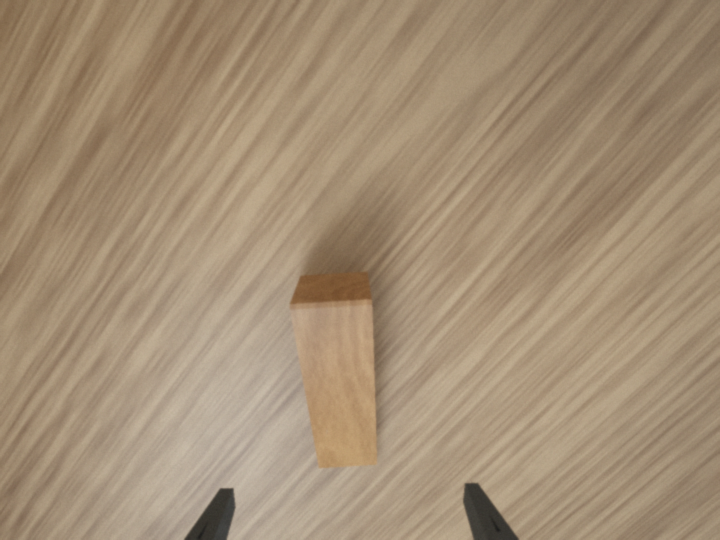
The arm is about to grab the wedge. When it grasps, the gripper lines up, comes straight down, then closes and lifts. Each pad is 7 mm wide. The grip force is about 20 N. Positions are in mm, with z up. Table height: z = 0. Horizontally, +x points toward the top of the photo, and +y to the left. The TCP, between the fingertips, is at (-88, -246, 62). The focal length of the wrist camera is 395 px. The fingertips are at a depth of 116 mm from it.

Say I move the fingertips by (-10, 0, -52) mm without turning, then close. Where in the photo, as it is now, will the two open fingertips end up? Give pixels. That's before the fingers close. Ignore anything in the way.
(271, 414) and (428, 411)

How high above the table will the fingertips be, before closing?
10 mm

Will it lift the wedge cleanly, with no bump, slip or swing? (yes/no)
yes
